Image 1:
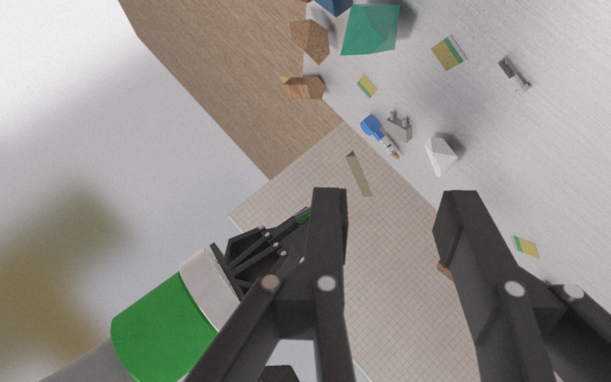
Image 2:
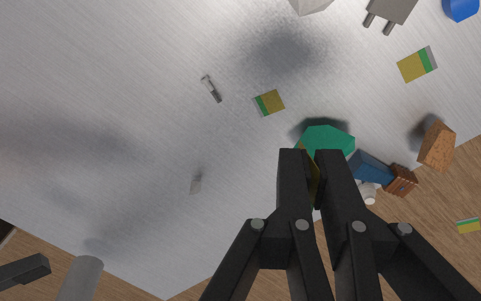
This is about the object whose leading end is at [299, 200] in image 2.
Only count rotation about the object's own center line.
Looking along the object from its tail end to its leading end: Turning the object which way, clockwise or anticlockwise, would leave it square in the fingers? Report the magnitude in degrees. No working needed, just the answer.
15° clockwise

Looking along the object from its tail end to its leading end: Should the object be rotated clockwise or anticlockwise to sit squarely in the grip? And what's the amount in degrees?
15° clockwise

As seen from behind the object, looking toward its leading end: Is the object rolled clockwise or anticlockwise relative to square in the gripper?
anticlockwise

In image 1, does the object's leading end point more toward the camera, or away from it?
toward

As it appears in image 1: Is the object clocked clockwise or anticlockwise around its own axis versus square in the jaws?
clockwise

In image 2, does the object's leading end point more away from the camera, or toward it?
away
